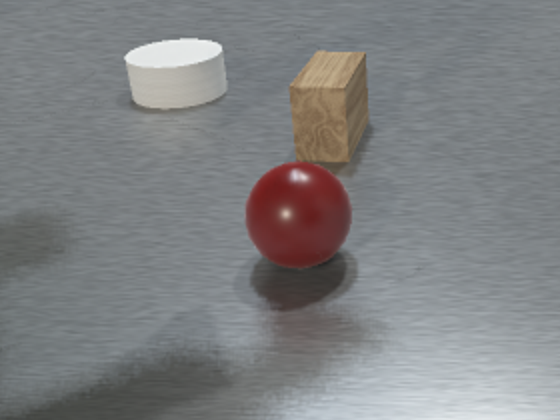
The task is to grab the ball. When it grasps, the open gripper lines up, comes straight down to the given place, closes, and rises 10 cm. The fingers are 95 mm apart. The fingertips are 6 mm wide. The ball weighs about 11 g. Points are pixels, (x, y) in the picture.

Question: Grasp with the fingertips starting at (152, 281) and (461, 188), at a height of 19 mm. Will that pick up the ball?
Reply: No
